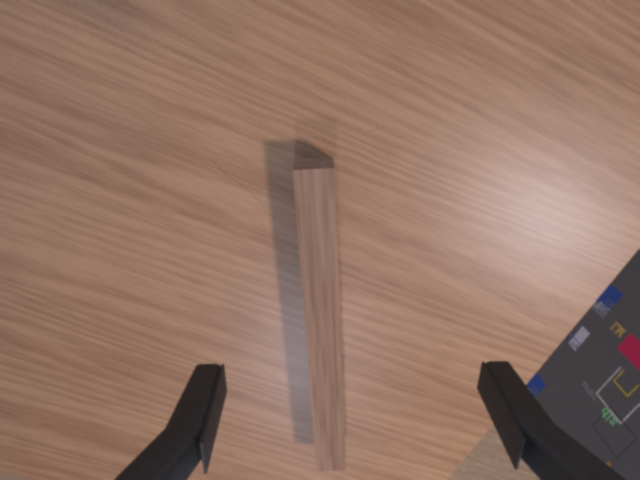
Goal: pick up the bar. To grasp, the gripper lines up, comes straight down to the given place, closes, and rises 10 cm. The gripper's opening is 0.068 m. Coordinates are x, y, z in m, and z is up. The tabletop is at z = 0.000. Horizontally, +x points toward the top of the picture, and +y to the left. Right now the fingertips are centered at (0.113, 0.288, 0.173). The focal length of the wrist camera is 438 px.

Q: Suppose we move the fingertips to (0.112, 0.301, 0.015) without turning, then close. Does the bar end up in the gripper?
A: Yes.

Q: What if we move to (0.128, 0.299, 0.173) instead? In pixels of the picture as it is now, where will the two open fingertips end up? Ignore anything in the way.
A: (178, 332) and (446, 330)

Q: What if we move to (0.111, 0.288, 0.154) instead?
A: (237, 340) and (457, 338)

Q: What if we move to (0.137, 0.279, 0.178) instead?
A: (250, 311) and (539, 309)

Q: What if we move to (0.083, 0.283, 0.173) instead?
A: (251, 457) and (480, 454)

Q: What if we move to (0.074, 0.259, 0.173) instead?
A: (331, 475) and (552, 473)
